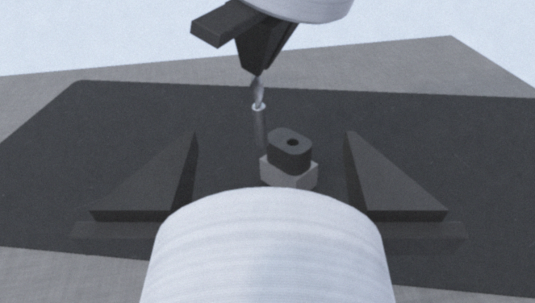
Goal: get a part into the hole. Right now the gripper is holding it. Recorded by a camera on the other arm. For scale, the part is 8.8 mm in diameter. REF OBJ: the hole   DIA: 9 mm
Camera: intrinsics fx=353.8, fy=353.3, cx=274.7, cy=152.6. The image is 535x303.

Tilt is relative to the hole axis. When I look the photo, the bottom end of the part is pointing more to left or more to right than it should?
right
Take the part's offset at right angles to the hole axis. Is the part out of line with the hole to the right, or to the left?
left
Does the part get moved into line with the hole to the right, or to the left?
right
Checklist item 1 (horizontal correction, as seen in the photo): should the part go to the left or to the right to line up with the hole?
Right
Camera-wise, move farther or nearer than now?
Farther
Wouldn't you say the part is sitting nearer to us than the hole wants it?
Yes
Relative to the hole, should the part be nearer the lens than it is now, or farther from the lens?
Farther
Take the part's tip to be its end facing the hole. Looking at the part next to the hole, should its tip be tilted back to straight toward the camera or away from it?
Its tip should be tilted back toward the camera.
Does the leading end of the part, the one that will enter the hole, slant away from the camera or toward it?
away
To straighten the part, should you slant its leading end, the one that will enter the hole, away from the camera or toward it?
toward
